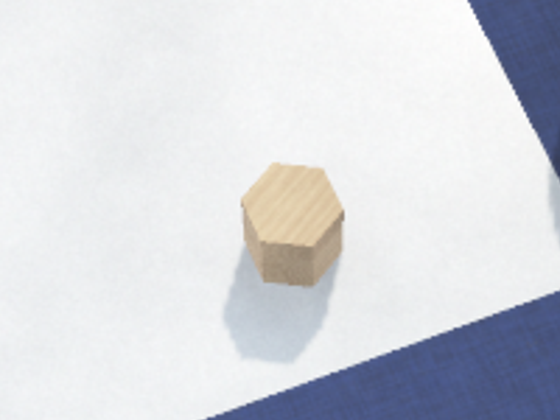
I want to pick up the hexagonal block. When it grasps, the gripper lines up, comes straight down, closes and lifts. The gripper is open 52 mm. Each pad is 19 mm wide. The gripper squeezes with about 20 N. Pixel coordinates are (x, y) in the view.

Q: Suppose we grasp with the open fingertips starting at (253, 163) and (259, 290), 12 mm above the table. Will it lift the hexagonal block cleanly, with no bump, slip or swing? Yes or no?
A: Yes
